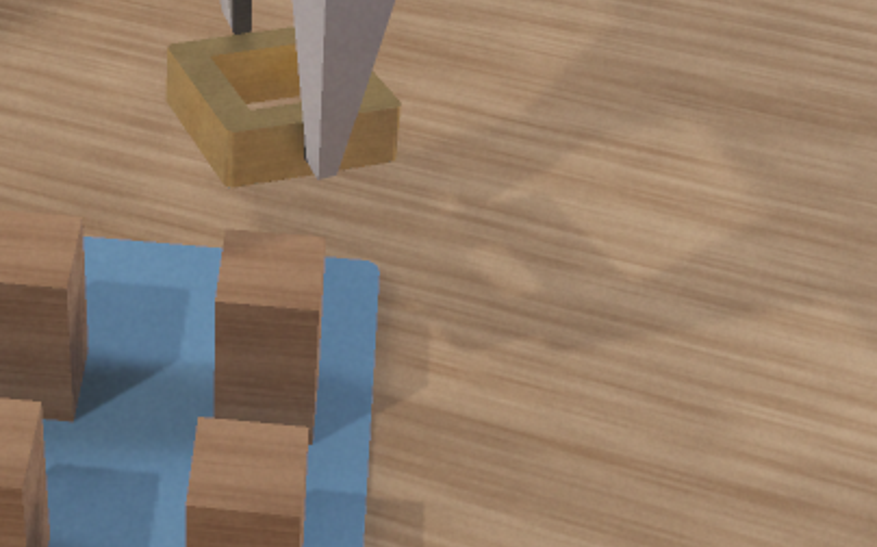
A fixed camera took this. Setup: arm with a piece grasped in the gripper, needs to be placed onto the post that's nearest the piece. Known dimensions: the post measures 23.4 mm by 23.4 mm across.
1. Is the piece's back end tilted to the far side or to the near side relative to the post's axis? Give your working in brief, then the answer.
Bottom at (278, 129)
10 mm back along its center line: (280, 89)
If it were straight, that would be at (279, 94)
The difference has a component of 5.6 px to the far side
At about 3.03 px/mm, that's 5.6 / 3.03 = 1.8 mm
Its back end leans asin(1.8 / 10) = 10° that way, so its bottom points to the near side
=> Far side
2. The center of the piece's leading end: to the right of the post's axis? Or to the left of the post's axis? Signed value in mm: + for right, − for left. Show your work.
Bottom at (278, 129), post at (271, 268)
Gap along the axis ≈ 41.9 mm
Pushed straight on, it lands at (274, 266)
Its miss has a component of 2.9 px right
Scale that way ≈ 4.39 px/mm
Offset = 2.9 / 4.39 = 0.7 mm
=> 0.7
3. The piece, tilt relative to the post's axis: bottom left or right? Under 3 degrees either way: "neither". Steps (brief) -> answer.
Bottom at (278, 129)
10 mm back along its center line: (280, 89)
If it were straight, that would be at (279, 94)
The difference has a component of 1.3 px right
At about 4.68 px/mm, that's 1.3 / 4.68 = 0.3 mm
Its back end leans asin(0.3 / 10) = 2° that way, so its bottom points left
=> neither
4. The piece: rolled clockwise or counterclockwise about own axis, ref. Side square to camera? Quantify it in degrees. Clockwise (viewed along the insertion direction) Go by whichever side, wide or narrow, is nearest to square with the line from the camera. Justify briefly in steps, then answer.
Across its bottom, its midline runs from (193, 142) to (361, 116)
Square to the camera, that would run from (188, 122) to (369, 135)
So it's rolled about 24° counterclockwise
=> 24 degrees counterclockwise
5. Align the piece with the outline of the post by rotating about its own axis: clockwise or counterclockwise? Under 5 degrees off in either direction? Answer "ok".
Clockwise
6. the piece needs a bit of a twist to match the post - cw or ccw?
cw
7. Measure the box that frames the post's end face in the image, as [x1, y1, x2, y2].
[214, 228, 325, 310]
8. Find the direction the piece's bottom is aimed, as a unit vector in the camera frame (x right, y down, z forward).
[-0.02, 0.90, 0.44]
